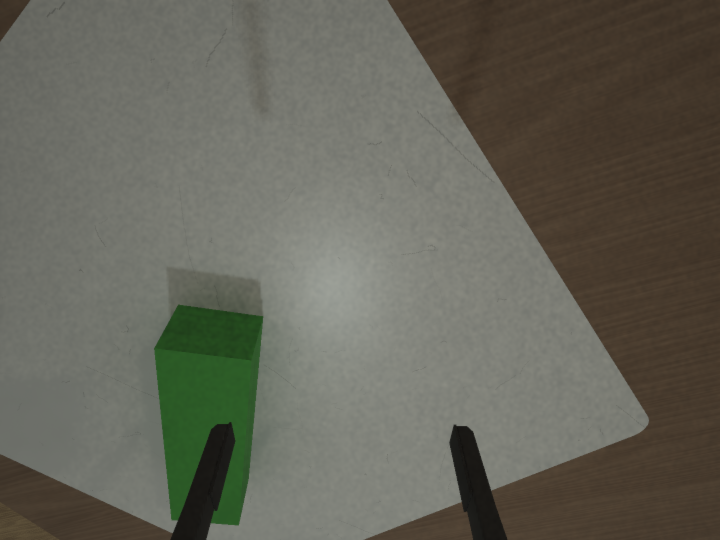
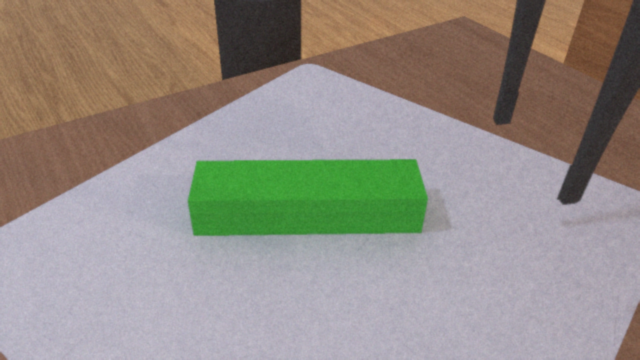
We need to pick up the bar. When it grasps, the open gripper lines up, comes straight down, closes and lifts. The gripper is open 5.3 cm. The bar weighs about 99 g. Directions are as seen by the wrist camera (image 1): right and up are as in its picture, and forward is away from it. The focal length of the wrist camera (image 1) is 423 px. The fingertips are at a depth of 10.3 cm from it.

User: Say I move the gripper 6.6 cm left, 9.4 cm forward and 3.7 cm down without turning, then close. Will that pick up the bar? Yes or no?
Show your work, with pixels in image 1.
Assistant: Open fingertips: [151, 433] and [266, 434]
Their height above the table: 1.5 cm
Way in: clear.
The fingers overlap it by 1.0 cm from their tips.
Width at the pads: 3.5 cm
Once gripped, the pads press on it about 10° from head-on.
Weight: about 99 g
Center of mass: [212, 429], 0.0 cm horizontally from the middle of where it's gripped
The pads can hold that.
Answer: Yes

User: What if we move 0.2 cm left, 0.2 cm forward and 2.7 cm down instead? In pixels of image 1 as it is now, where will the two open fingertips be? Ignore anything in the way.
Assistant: [228, 536] and [441, 536]

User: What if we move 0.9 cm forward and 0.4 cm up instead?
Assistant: [244, 401] and [443, 404]

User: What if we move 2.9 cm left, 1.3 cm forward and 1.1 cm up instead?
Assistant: [142, 373] and [336, 375]
